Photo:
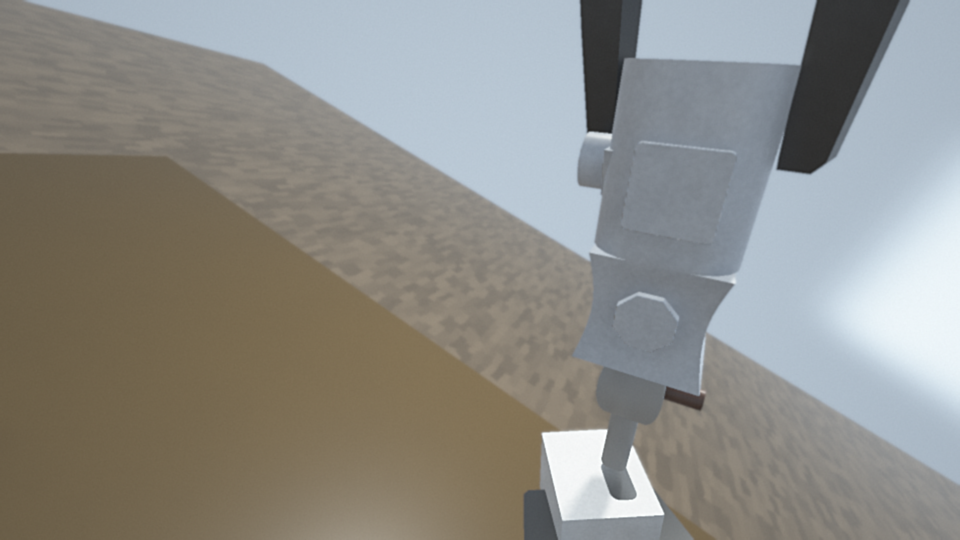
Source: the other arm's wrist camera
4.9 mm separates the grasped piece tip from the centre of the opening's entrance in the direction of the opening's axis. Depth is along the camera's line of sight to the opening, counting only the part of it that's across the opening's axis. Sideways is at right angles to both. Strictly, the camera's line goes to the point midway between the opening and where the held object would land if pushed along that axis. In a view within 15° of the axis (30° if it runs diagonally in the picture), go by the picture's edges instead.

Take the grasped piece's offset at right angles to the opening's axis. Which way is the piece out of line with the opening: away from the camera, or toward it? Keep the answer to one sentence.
It is out of line away from the camera.
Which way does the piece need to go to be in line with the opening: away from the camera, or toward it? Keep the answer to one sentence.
It needs to go toward the camera.
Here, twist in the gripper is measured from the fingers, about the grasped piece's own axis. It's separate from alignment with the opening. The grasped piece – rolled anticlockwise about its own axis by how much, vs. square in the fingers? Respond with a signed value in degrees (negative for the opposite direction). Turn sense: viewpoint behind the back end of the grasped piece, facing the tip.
+21
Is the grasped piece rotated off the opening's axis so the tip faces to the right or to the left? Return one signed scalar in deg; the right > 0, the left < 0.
-4
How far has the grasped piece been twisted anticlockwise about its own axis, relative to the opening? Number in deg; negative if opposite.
-30
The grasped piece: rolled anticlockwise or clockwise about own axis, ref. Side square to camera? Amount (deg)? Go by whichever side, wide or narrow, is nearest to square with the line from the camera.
Clockwise, 2°
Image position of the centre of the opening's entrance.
(618, 480)
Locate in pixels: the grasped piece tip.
(616, 453)
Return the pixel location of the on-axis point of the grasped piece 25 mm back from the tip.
(638, 360)
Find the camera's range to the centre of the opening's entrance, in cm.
11.3 cm
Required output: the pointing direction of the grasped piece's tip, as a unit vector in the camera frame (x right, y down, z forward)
[-0.05, 0.91, 0.42]
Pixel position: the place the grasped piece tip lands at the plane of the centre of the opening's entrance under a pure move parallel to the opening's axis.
(614, 470)
